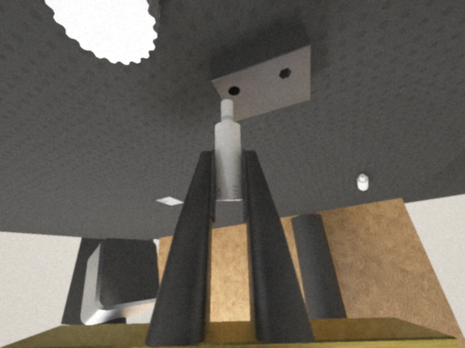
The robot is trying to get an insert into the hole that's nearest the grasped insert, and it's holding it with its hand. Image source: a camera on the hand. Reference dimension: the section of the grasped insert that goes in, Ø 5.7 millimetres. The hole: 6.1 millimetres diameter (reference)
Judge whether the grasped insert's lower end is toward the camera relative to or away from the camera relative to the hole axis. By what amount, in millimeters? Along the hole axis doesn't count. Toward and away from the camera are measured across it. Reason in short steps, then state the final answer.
Tip at (226,102), hole at (234,91)
Gap along the axis ≈ 9.1 mm
Pushed straight in, it lands at (225,88)
Its miss has a component of 3.4 px toward the camera
Scale that way ≈ 1.61 px/mm
Offset = 3.4 / 1.61 = 2.1 mm
Answer: toward, 2.1 mm

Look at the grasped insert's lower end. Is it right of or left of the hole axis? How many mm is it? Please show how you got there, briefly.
Tip at (226,102), hole at (234,91)
Gap along the axis ≈ 9.1 mm
Pushed straight in, it lands at (225,88)
Its miss has a component of 8.0 px left
Scale that way ≈ 2.0 px/mm
Offset = 8.0 / 2.0 = 4.0 mm
Answer: left, 4.0 mm

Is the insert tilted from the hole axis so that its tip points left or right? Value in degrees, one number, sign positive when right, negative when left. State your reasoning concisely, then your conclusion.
Tip at (226,102)
30 mm back along its center line: (228,163)
If it were straight, that would be at (231,157)
The difference has a component of 3.9 px left
At about 2.32 px/mm, that's 3.9 / 2.32 = 1.7 mm
Its tail end leans asin(1.7 / 30) = 3° that way, so its tip points right
Answer: 3

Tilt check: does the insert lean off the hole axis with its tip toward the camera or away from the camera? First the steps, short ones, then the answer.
If it were straight, the insert would be seen about 45° from end-on
It's seen about 60° from end-on
Its tail end leans 60 - 45 = 15° away from the camera, so its tip points toward the camera
Answer: toward

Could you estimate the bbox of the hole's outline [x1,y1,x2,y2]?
[228, 86, 240, 95]

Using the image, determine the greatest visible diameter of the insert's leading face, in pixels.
12 px

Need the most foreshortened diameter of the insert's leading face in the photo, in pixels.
6 px

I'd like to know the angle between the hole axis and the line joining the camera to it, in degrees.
43°

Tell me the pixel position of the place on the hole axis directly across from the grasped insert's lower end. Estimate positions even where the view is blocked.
(235,104)
